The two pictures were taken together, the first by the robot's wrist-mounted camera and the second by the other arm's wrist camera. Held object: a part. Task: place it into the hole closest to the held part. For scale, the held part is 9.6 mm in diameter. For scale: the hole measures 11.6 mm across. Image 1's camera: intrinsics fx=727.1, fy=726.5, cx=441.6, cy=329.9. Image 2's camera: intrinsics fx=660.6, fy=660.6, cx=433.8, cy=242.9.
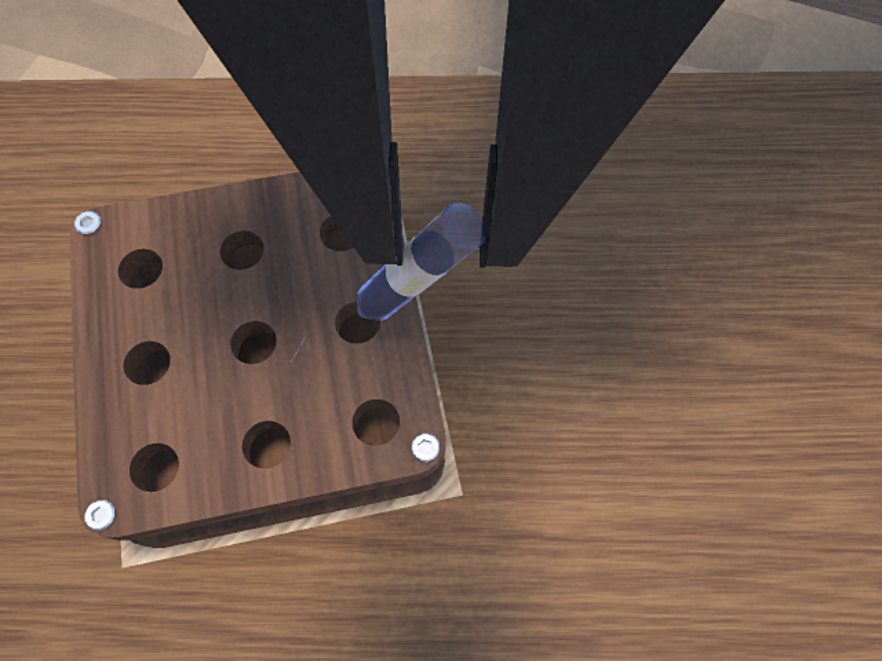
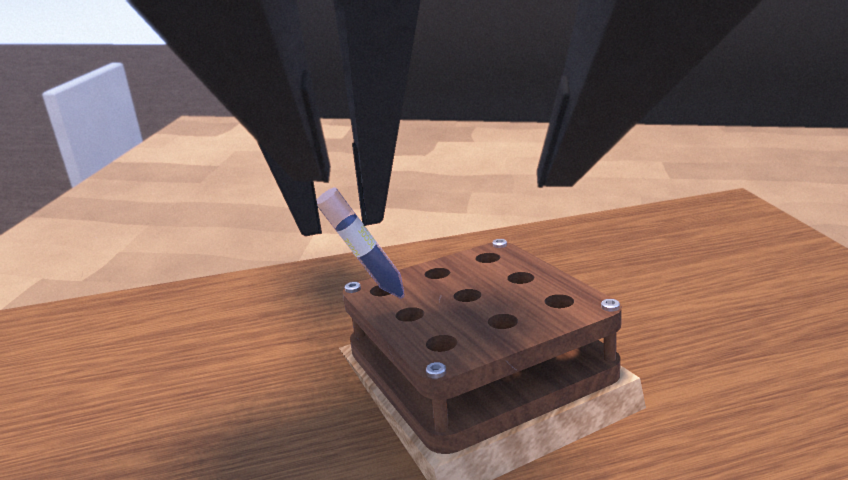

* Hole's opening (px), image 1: (357, 322)
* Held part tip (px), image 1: (362, 312)
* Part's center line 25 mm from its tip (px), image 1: (405, 276)
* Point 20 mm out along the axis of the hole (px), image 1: (348, 290)
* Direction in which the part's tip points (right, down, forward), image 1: [-0.46, 0.29, 0.84]
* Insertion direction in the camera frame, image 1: [-0.01, 0.36, 0.93]
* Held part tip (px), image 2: (402, 296)
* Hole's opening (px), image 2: (409, 314)
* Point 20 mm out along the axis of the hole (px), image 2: (404, 268)
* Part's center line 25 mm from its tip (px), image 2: (366, 249)
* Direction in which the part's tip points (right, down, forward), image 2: [0.52, 0.74, 0.42]
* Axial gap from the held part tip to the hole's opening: 8.1 mm
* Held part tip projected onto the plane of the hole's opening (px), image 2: (404, 314)
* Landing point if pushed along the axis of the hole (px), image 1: (365, 324)

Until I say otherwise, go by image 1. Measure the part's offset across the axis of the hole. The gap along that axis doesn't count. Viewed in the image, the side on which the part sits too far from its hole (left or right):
Right

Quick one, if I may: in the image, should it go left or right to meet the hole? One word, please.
left

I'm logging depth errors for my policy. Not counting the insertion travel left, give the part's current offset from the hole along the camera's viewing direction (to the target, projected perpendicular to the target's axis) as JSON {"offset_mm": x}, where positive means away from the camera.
{"offset_mm": -1.2}

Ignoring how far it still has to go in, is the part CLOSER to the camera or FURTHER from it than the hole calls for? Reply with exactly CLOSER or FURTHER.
CLOSER

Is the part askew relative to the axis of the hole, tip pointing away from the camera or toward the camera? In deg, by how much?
9° away

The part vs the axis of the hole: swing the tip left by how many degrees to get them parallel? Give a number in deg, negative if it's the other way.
-25

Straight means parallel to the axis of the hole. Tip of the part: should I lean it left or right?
Right.

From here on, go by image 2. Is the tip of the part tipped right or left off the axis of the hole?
Right

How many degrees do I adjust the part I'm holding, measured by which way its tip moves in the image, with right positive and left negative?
-27°

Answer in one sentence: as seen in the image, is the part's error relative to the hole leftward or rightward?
Its error is leftward.

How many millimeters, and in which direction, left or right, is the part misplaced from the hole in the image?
2.1 mm, left
